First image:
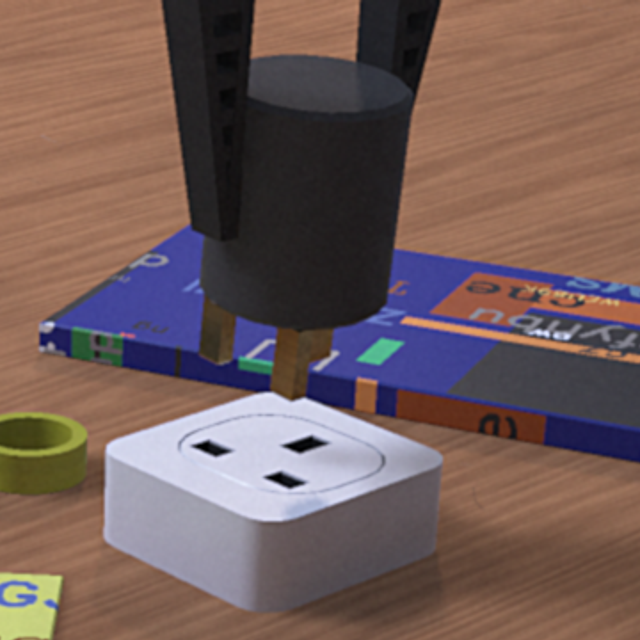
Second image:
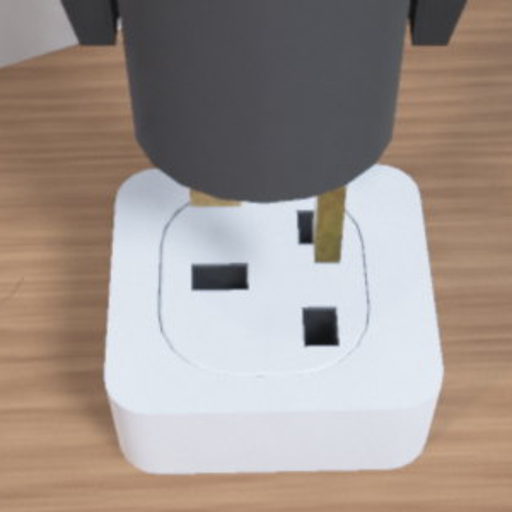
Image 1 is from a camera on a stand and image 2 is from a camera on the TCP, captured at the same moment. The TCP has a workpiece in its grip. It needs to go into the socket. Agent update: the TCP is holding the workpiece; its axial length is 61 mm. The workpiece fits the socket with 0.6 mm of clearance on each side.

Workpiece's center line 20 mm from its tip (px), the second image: (263, 94)

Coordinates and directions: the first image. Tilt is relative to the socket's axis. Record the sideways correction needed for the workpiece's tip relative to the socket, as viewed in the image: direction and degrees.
Right, 3°
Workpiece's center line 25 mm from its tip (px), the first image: (296, 255)
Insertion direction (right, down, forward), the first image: [0.01, 0.89, 0.45]
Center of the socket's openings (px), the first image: (281, 452)
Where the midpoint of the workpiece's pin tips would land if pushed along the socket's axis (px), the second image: (263, 277)
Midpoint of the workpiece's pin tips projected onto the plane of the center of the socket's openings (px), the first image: (279, 452)

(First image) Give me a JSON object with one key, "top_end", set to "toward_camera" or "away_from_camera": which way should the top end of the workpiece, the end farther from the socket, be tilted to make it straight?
{"top_end": "away_from_camera"}

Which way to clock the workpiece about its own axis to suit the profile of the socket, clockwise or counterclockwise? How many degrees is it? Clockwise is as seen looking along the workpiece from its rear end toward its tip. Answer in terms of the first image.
1 degree counterclockwise
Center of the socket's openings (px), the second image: (262, 276)
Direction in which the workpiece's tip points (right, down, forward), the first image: [-0.04, 0.87, 0.50]
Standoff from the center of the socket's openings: 19.3 mm
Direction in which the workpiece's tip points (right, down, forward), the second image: [0.00, 0.57, 0.82]
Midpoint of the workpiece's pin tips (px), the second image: (263, 200)
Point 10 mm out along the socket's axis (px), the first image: (283, 408)
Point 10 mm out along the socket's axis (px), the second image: (262, 238)
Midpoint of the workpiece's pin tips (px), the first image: (284, 367)

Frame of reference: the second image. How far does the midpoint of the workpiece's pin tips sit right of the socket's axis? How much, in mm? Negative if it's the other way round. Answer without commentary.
+0.2
